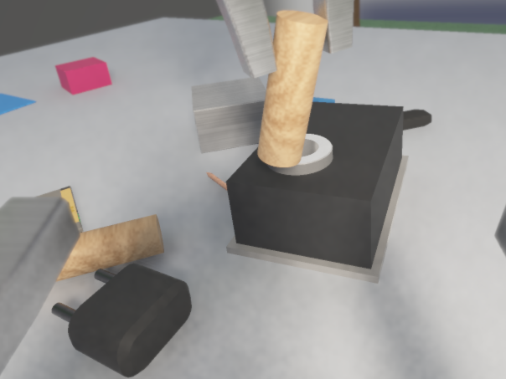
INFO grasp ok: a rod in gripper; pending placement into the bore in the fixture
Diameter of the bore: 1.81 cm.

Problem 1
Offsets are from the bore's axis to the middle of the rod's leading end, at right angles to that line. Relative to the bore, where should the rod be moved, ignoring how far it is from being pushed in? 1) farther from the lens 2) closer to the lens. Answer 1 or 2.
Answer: 1
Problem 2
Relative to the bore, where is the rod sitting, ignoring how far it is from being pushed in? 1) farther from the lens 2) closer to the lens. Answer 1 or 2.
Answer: 2
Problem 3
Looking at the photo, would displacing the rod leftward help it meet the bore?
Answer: No
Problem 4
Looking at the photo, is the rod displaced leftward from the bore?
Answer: Yes
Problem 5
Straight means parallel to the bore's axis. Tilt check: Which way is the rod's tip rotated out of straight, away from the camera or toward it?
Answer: The tip is rotated 3.9° away from the camera.
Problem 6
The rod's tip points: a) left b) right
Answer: a
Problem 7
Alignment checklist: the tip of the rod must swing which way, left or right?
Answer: right
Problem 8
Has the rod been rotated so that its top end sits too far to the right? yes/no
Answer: yes
